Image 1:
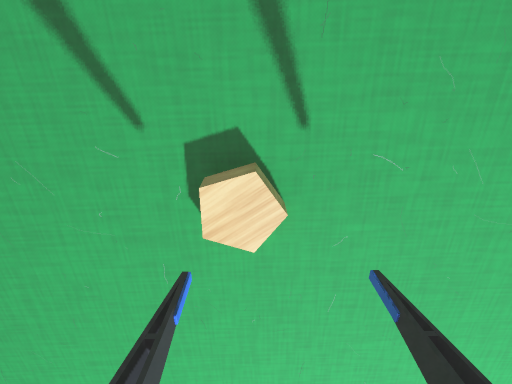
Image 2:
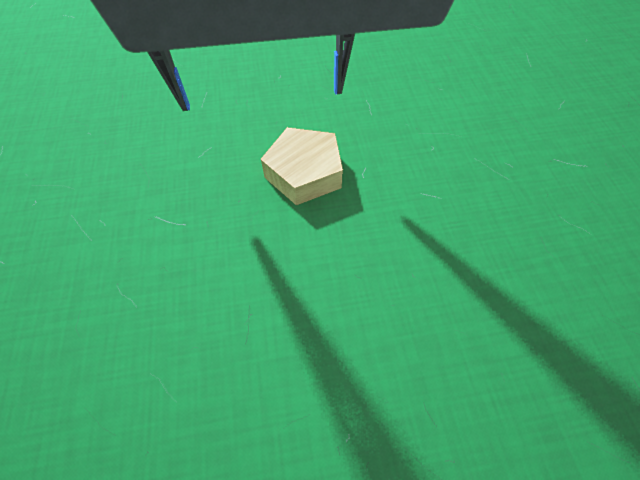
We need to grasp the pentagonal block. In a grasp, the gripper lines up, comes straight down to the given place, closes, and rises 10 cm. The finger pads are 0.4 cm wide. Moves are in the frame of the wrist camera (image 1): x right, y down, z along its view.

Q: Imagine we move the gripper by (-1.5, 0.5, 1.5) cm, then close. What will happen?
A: The fingers miss it, and close on air.

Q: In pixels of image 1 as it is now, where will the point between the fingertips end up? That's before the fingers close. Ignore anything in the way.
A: (243, 275)

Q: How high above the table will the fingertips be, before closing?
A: 3.1 cm
